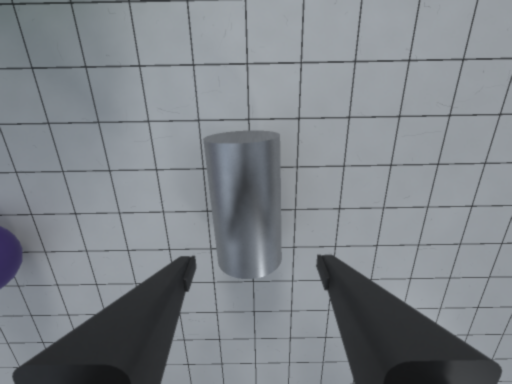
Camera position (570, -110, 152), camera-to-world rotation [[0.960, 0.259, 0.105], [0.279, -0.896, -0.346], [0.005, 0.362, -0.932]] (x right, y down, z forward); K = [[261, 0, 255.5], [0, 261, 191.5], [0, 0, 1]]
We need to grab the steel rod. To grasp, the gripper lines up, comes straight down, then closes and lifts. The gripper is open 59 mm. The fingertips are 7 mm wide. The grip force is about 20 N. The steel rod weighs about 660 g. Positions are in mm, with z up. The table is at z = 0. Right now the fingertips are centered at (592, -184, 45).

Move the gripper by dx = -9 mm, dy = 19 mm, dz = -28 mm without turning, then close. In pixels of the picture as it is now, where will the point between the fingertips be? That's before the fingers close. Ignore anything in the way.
(249, 199)

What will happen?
It's held firmly, and lifts cleanly.

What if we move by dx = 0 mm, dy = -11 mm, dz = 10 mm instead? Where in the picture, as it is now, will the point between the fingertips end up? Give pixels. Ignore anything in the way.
(249, 292)

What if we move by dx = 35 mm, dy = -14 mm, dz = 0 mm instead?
(313, 297)

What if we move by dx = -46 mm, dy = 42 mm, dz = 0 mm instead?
(178, 155)
